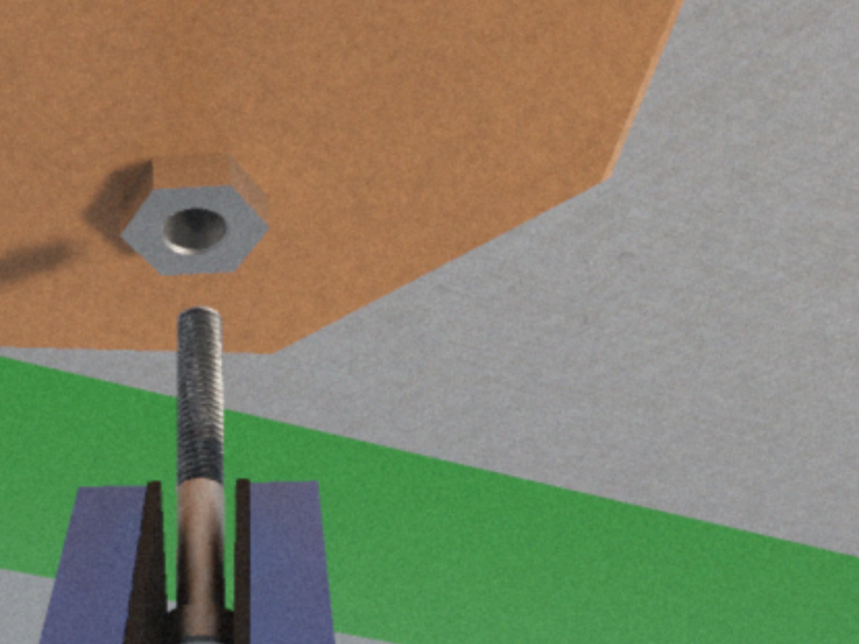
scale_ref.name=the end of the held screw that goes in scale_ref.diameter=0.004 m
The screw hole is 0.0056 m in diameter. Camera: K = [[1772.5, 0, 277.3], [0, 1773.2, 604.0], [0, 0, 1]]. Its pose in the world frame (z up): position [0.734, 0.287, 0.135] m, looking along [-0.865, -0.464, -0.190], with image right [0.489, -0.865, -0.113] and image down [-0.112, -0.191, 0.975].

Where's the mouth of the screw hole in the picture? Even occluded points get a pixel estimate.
(195, 231)
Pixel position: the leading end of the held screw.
(199, 318)
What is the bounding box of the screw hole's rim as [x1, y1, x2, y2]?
[163, 210, 226, 252]
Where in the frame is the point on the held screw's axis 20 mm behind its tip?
(200, 515)
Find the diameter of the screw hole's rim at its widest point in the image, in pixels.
62
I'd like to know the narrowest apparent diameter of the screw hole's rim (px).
41
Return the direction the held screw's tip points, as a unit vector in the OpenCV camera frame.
[-0.03, -0.88, 0.48]
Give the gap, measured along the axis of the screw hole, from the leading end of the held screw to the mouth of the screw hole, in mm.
8.9
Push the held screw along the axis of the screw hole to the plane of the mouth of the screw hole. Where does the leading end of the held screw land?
(195, 239)
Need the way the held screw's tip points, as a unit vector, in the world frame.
[-0.33, -0.03, -0.94]
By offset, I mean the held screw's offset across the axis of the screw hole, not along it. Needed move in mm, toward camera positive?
1.0 mm
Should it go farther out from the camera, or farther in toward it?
Farther in toward the camera, 1.0 mm.
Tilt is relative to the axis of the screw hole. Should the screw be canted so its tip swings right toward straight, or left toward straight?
Left
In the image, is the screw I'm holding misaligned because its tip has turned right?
Yes
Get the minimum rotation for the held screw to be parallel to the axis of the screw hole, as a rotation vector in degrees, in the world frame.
[2, 1, -1]
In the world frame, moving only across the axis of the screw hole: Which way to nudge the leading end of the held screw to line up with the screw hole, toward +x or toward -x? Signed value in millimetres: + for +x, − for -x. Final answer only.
0.9
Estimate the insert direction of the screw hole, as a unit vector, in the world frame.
[-0.35, 0.00, -0.94]
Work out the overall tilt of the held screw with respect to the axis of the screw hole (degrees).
2
